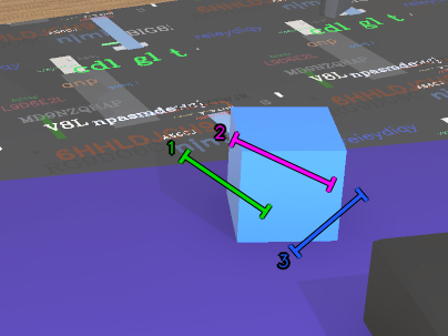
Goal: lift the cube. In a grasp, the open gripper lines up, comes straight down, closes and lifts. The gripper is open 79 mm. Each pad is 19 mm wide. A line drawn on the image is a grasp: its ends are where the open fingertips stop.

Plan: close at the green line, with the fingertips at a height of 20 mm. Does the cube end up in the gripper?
No.
